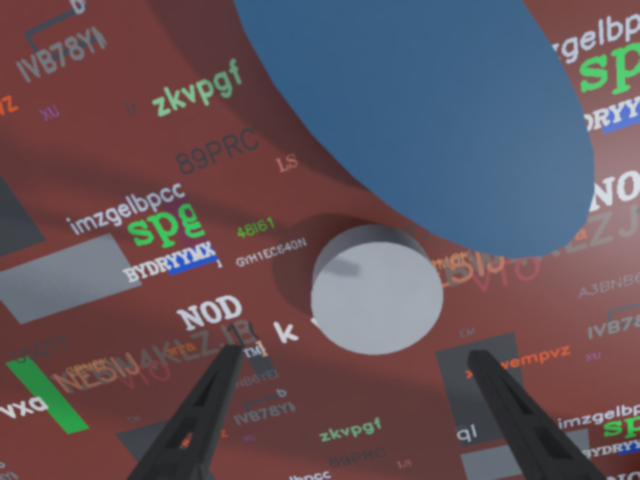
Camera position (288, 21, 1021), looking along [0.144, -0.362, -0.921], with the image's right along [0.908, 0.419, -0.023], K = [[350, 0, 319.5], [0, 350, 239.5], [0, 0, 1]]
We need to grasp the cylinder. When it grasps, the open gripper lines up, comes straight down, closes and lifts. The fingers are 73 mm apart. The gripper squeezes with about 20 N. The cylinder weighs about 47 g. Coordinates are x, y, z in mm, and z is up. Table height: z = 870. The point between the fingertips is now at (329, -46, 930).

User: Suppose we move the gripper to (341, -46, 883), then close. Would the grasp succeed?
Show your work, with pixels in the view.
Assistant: Open fingertips: (290, 290) and (451, 293)
Their height above the table: 13 mm
Way in: clear.
The fingers overlap it by 8 mm from their tips.
Width at the pads: 56 mm
Once gripped, the pads press on it head-on.
Weight: about 47 g
Center of mass: (373, 290), 0 mm horizontally from the middle of where it's gripped
The pads can hold that.
Answer: Yes.
